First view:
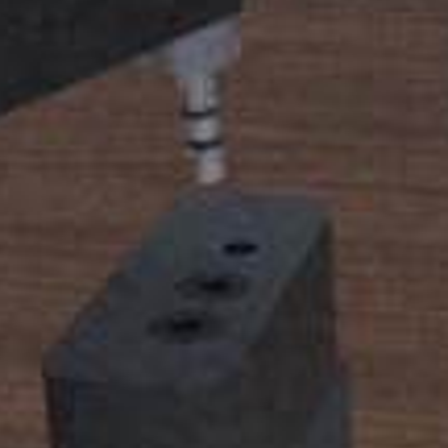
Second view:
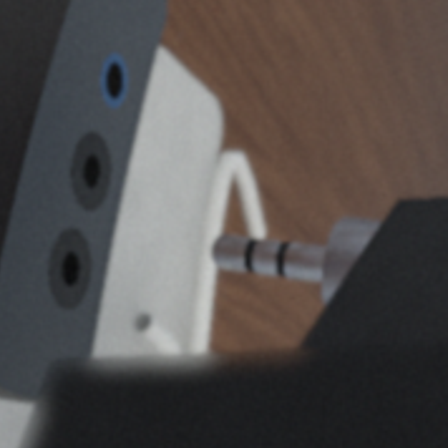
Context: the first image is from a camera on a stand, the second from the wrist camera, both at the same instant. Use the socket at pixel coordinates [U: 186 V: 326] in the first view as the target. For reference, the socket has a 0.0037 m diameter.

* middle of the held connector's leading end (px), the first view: (210, 179)
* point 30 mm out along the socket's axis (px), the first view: (169, 58)
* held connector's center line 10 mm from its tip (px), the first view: (197, 92)
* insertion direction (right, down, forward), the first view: [0.00, 0.92, 0.39]
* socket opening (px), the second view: (70, 269)
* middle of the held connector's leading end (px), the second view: (215, 250)
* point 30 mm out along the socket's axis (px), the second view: (339, 286)
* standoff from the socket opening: 15.5 mm
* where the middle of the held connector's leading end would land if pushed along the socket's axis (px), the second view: (88, 243)
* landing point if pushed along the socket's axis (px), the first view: (218, 314)

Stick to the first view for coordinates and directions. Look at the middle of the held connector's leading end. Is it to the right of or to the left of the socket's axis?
right

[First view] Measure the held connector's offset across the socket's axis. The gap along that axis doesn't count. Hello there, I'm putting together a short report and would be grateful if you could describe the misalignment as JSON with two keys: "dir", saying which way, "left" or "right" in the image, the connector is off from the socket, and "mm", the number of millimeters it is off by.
{"dir": "right", "mm": 3.5}

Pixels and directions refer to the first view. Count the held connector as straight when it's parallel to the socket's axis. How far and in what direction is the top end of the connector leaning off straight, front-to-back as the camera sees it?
4° toward the camera

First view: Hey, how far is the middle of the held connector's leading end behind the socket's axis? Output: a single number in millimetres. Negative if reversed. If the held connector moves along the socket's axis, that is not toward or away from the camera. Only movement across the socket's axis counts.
2.8

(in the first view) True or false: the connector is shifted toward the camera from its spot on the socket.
False
